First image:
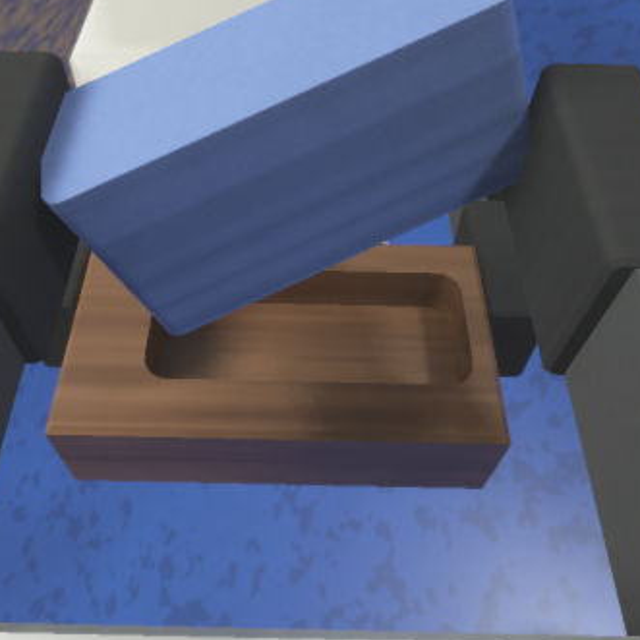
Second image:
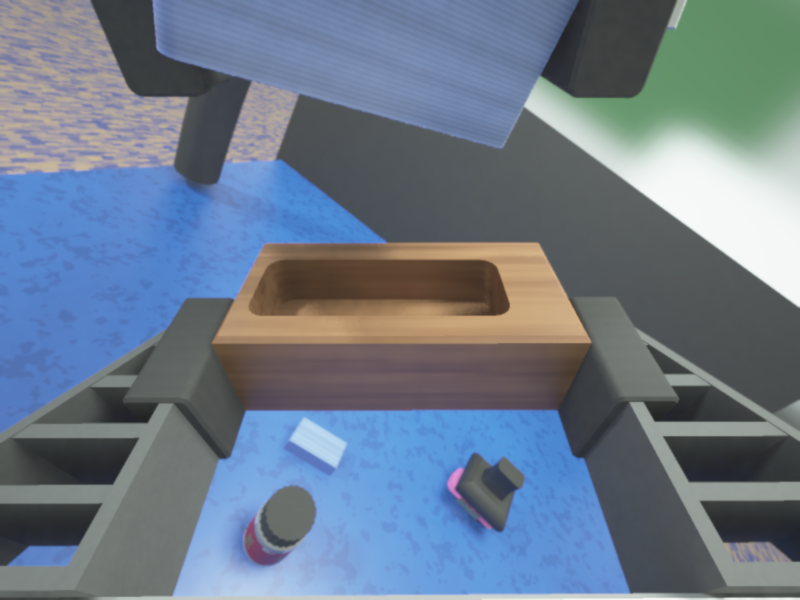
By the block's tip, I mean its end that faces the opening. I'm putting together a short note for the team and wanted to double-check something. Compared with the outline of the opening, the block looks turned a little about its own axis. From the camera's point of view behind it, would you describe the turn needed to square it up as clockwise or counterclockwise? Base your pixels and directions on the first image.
Clockwise

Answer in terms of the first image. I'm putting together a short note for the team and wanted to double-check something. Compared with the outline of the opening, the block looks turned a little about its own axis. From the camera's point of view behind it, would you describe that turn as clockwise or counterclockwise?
Counterclockwise

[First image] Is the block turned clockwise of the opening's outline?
No.

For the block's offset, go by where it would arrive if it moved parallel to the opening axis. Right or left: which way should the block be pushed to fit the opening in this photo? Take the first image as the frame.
It should be pushed to the left.

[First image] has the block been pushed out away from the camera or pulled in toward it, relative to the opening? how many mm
pulled in toward the camera, 1.4 mm

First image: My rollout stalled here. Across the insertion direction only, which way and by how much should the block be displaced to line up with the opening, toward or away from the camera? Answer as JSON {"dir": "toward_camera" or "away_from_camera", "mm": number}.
{"dir": "away_from_camera", "mm": 1.4}

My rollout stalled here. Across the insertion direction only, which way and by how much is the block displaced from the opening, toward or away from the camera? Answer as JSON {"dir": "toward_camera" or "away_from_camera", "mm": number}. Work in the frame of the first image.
{"dir": "toward_camera", "mm": 1.4}

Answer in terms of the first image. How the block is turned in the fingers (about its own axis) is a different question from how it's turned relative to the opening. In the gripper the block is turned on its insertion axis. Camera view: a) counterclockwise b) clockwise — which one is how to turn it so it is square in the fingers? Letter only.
b

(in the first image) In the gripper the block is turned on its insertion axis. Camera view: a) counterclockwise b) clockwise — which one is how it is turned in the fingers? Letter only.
a

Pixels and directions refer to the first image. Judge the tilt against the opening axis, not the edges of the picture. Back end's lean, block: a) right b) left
b
